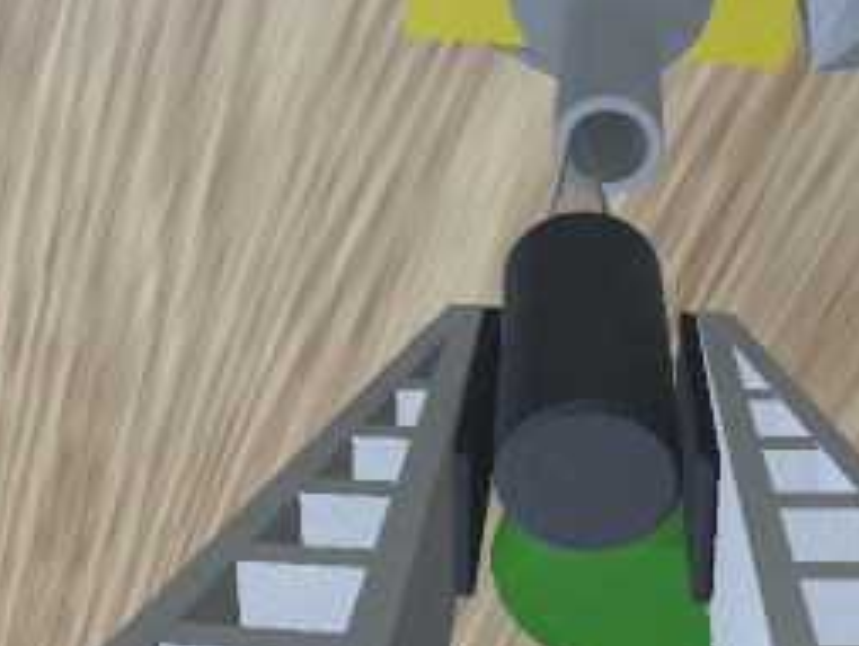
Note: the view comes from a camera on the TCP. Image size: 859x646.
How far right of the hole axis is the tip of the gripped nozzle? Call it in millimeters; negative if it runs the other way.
-4.5

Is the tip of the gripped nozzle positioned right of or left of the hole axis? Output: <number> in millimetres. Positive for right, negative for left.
-4.5

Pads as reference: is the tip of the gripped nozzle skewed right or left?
Left

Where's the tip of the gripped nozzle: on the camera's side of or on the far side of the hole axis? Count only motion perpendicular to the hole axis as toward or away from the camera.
Camera's side

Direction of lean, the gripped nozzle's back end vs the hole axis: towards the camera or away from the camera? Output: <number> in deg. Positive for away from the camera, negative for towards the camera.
-2.5

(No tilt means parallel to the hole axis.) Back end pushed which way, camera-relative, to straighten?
Away from the camera.

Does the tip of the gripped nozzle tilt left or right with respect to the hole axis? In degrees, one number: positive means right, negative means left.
-2.2

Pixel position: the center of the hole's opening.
(608, 146)

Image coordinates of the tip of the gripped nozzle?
(577, 133)

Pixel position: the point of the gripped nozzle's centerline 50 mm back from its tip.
(583, 317)

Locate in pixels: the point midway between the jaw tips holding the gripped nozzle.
(588, 371)

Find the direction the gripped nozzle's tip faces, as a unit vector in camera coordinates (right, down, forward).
[-0.06, -0.44, 0.90]

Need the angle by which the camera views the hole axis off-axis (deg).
28.0°

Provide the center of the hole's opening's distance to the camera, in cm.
23.2 cm

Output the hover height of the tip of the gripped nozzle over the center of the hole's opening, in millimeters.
1.5 mm

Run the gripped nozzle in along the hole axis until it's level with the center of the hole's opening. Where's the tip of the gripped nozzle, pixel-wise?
(577, 129)
